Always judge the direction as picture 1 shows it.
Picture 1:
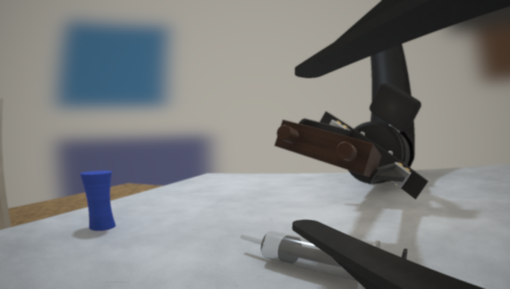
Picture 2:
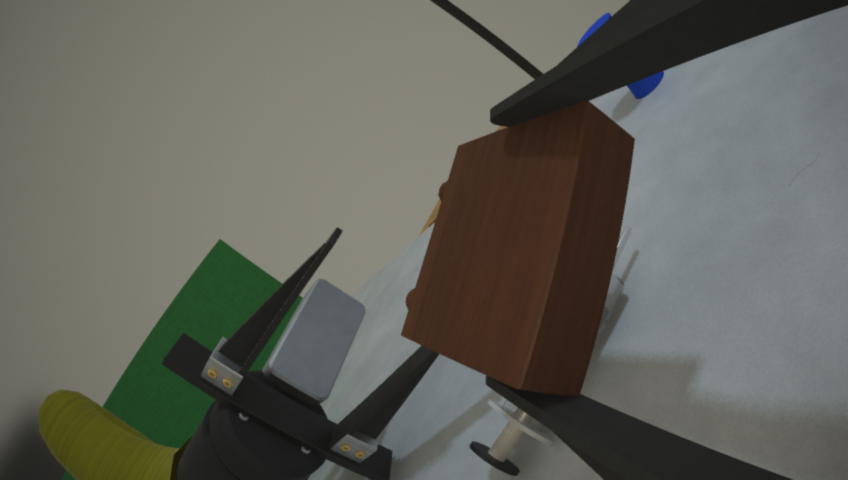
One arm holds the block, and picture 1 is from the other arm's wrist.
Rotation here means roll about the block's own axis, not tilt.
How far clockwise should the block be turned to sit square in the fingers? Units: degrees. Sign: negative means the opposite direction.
18
